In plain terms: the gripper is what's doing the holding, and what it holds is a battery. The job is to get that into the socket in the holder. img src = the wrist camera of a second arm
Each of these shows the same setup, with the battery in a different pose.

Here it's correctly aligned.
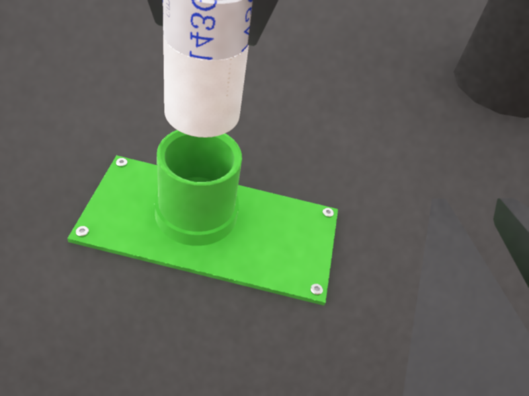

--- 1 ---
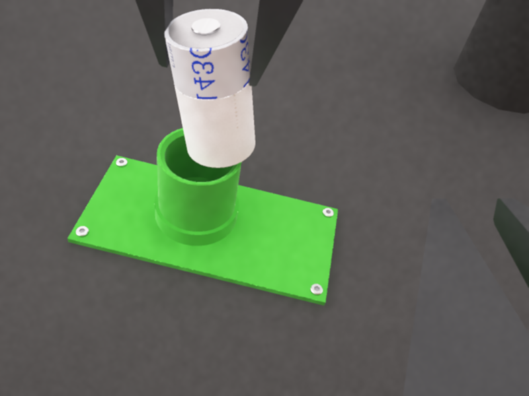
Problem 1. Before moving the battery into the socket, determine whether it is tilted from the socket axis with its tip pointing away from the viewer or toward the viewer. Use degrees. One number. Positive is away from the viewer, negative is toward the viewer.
-1.8
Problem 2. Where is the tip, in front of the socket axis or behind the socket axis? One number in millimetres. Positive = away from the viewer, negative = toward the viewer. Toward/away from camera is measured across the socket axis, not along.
+4.1
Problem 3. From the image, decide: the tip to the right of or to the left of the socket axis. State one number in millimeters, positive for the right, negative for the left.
+9.9
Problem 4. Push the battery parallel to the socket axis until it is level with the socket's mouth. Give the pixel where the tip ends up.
(220, 149)
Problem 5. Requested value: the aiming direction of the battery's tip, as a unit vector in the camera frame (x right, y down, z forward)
[0.04, 0.68, 0.73]

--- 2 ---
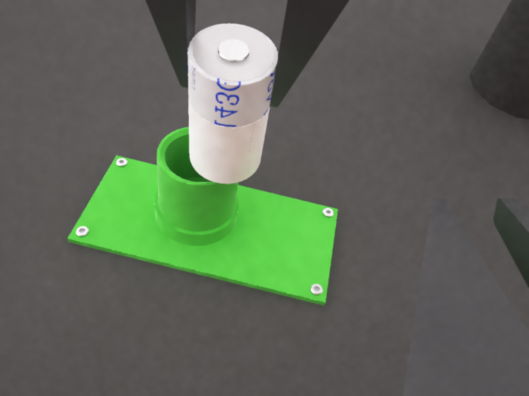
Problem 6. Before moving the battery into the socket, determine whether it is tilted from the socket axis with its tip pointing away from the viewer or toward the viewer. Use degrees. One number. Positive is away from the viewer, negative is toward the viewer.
+7.9
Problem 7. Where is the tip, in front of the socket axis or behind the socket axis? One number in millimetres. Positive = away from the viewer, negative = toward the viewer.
-6.8
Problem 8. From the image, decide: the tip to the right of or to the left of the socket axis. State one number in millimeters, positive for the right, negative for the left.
+12.0
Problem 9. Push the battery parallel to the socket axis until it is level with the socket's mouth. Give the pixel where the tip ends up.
(224, 166)
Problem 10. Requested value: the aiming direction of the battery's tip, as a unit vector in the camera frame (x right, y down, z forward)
[-0.11, 0.55, 0.83]

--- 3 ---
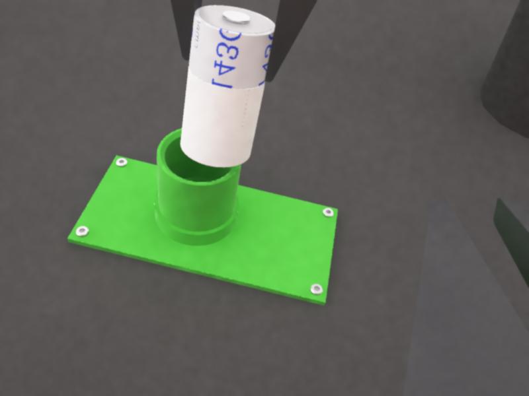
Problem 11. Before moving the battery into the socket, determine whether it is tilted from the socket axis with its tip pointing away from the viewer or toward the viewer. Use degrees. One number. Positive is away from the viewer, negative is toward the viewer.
-11.9
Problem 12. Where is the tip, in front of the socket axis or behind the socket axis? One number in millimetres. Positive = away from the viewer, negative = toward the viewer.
-2.2
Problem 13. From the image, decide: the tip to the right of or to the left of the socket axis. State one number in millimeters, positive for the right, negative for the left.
+7.3
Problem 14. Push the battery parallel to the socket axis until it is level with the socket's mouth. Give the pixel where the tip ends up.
(214, 158)
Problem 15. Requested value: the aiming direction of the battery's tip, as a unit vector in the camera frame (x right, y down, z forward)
[-0.19, 0.79, 0.59]

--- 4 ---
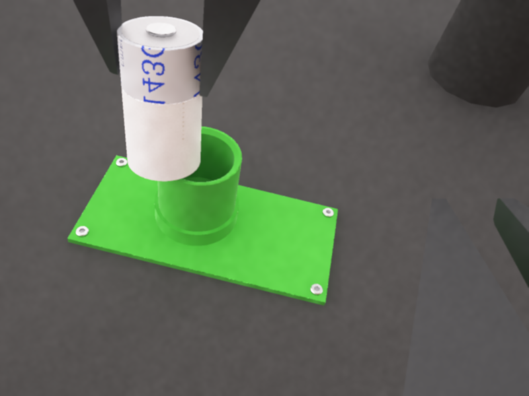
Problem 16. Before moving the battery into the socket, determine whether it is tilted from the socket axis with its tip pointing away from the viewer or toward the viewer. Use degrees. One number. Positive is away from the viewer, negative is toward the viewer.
-9.3
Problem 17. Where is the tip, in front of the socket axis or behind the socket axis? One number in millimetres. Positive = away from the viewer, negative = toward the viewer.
-7.6
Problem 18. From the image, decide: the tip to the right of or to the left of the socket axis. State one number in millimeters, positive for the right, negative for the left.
-16.5
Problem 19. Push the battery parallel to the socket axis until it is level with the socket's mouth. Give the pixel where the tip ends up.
(164, 163)
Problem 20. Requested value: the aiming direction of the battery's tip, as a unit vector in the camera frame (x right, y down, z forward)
[-0.10, 0.77, 0.63]

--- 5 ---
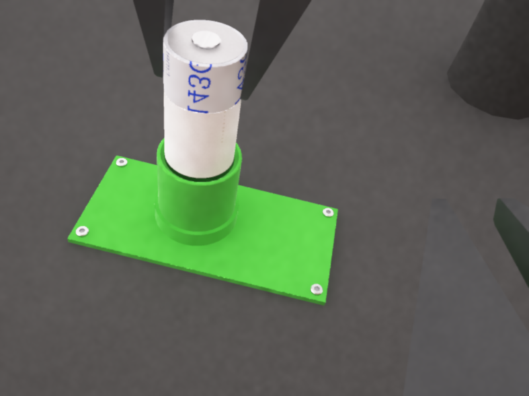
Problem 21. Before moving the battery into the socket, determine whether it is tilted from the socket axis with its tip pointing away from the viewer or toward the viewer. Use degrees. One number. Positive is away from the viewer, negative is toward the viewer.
-0.2
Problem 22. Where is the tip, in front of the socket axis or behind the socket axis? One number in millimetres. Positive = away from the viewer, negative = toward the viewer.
-0.1
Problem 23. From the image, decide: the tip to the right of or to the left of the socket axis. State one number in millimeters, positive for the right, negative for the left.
-0.1
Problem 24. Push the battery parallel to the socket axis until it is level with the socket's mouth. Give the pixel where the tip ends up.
(199, 153)
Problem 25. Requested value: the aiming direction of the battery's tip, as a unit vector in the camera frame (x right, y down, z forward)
[-0.14, 0.66, 0.74]

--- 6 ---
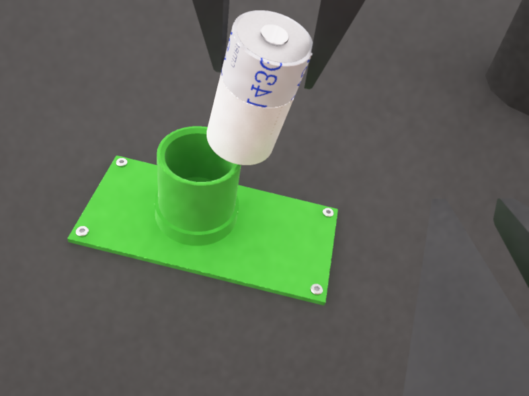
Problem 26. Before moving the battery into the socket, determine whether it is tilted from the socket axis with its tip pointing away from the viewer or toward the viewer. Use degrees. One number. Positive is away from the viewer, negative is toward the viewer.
+5.4
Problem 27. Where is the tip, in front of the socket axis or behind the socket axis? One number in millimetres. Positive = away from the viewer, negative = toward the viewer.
+6.9
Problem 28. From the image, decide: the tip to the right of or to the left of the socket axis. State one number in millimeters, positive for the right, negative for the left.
+18.6
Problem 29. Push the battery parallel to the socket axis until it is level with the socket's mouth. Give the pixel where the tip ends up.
(239, 148)
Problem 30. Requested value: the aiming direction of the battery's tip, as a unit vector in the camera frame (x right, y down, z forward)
[-0.25, 0.56, 0.79]

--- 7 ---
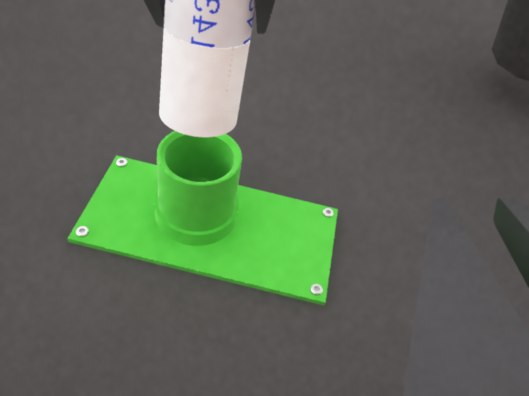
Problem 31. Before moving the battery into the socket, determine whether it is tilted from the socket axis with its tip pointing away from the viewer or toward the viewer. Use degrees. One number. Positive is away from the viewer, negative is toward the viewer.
-9.5
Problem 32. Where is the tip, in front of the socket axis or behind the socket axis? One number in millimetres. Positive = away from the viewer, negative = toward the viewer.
-7.3
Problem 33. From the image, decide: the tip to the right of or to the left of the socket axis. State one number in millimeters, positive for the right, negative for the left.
-1.6
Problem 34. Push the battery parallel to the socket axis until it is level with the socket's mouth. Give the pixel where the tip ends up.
(196, 164)
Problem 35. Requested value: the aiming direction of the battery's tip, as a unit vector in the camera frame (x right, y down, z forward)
[-0.18, 0.77, 0.62]
